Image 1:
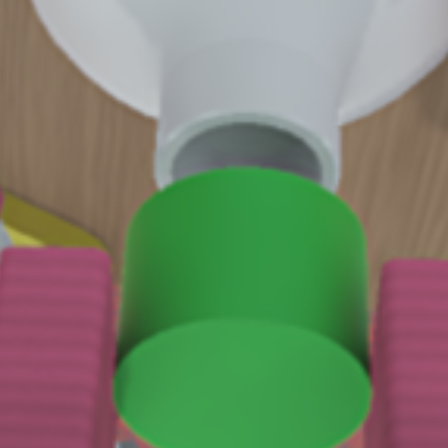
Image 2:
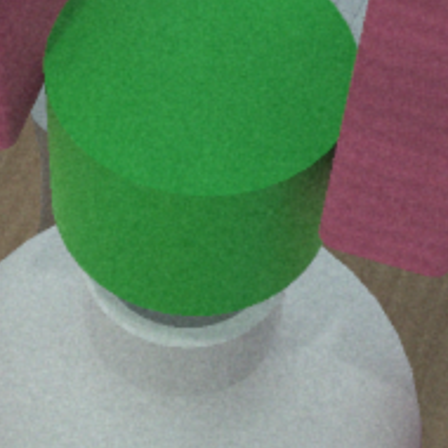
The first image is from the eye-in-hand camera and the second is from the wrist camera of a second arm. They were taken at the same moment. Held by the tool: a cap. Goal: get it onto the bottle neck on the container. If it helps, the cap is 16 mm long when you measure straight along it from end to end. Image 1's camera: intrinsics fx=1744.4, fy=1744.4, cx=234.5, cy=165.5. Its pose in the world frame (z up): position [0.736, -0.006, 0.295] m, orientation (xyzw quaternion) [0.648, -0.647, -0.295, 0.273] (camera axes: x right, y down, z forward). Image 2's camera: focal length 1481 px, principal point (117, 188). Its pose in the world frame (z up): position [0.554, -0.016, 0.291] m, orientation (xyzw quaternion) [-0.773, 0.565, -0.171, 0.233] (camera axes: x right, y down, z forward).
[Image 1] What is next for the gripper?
It's lined up and straight, so push it straight on.
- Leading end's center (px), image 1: (246, 246)
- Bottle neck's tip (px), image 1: (247, 175)
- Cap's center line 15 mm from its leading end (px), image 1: (241, 383)
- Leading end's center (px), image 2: (191, 194)
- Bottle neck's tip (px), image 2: (185, 251)
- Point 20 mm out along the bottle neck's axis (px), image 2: (196, 105)
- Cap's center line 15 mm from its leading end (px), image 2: (201, 75)
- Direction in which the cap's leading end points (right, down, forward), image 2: [0.00, 0.55, 0.83]
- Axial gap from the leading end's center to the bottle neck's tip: 8.6 mm
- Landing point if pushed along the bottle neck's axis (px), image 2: (187, 252)
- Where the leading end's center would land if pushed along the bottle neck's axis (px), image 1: (248, 175)
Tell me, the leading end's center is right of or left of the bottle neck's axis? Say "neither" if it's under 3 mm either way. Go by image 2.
neither
